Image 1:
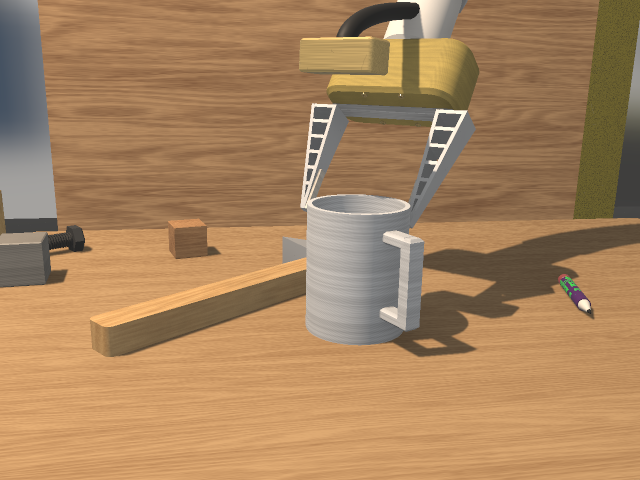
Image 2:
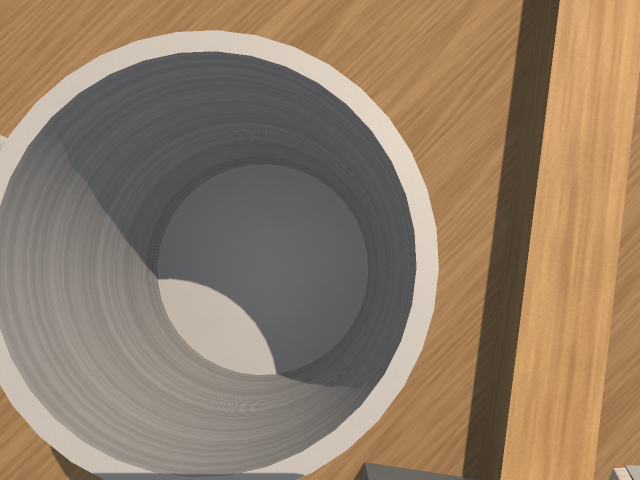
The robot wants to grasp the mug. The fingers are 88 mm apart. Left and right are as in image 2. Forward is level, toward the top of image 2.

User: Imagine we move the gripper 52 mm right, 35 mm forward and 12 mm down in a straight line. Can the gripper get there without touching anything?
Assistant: No
